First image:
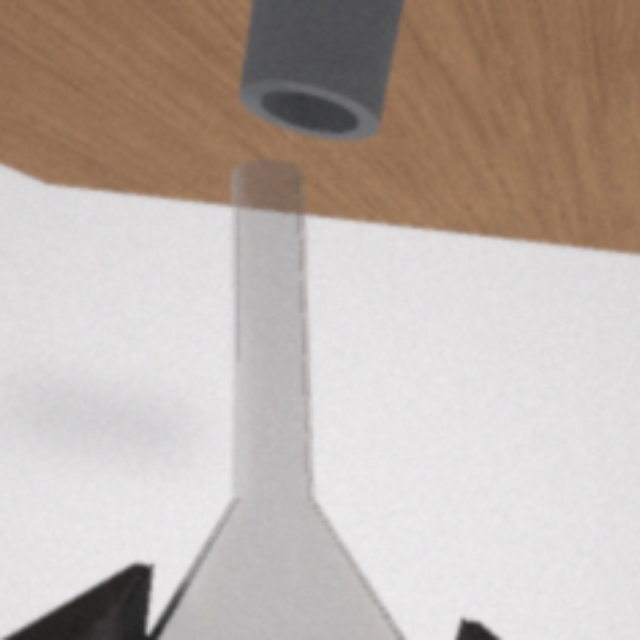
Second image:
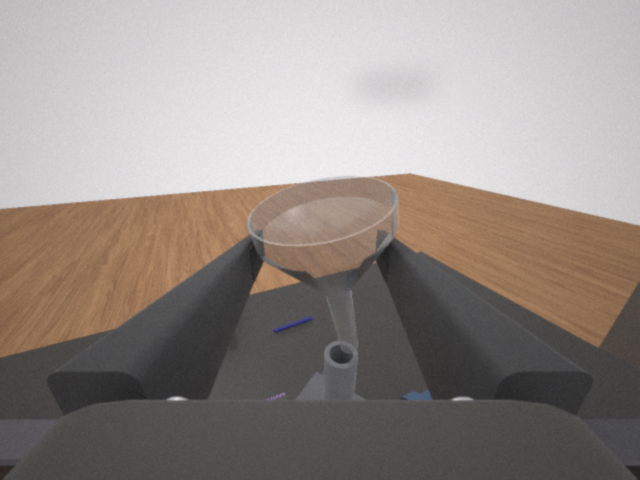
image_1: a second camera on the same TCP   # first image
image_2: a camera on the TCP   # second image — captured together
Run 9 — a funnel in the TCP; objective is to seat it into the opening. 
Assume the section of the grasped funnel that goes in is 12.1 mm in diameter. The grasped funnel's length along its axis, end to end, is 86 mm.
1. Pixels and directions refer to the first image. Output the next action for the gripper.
Tilt the funnel's tail end 11° to the left and 9° further from the camera, pivoting on its tip. Move the funnel 4.1 mm to the right and 1.9 mm further from the camera. Then slide it straight in.
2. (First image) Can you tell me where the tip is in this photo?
[268, 175]
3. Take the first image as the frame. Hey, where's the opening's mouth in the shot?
[309, 113]
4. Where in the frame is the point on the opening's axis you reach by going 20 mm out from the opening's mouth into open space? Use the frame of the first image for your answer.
[282, 274]
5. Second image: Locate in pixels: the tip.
[349, 345]
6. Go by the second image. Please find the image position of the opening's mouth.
[341, 353]
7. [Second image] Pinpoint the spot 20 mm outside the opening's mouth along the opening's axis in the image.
[342, 326]
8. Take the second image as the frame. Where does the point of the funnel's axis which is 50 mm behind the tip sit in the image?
[335, 276]
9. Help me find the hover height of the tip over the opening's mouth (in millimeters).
8.7 mm
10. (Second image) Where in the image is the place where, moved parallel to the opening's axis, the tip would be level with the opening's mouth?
[348, 357]
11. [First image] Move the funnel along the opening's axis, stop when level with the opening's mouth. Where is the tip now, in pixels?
[279, 100]
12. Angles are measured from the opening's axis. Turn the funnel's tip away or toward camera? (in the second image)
toward
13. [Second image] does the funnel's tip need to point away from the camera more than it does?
no
